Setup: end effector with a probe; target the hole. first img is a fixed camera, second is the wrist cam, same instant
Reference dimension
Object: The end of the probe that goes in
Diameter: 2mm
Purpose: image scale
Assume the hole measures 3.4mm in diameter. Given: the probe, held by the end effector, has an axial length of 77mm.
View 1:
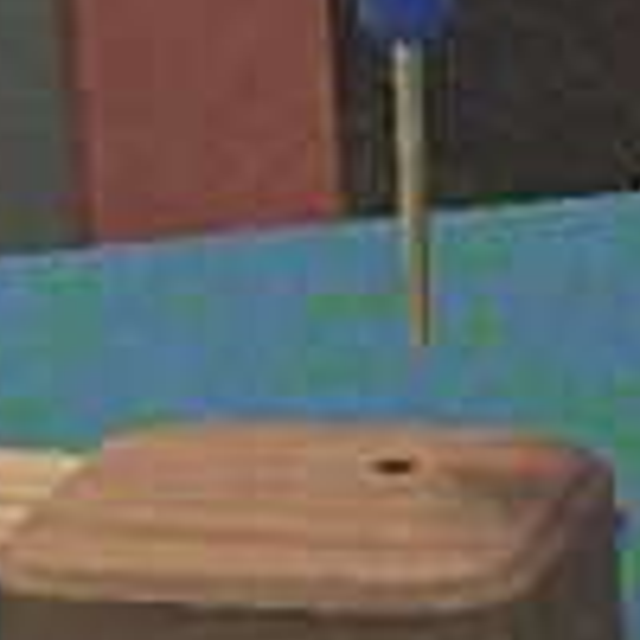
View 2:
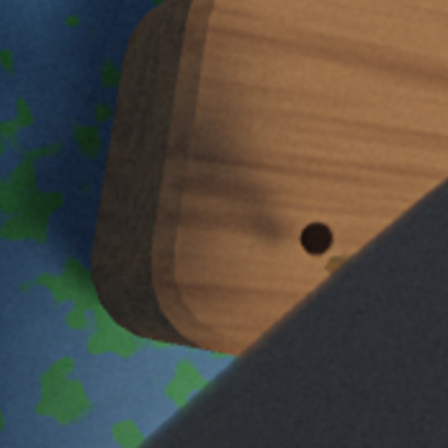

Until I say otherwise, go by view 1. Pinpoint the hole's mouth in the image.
[395, 465]
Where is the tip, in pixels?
[420, 356]
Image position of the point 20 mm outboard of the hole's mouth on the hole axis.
[378, 221]
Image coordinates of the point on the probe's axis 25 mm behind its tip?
[407, 51]
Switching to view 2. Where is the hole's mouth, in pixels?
[317, 238]
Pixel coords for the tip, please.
[326, 267]
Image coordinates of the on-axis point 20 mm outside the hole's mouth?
[396, 234]
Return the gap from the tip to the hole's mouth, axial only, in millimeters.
8 mm
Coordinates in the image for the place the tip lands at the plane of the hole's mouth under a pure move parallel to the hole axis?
[297, 267]
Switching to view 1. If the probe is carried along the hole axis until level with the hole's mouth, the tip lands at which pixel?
[427, 454]
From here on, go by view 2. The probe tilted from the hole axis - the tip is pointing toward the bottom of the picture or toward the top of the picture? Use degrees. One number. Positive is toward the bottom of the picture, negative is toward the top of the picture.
2
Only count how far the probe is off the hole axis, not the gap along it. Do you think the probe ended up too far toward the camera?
Yes
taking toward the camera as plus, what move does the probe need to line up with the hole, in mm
-2 mm
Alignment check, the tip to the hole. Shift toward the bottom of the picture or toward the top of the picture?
Up
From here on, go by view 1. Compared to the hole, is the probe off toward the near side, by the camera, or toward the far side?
Toward the far side, 3 mm.
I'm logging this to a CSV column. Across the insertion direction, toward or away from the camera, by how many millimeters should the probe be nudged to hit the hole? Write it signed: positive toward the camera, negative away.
3
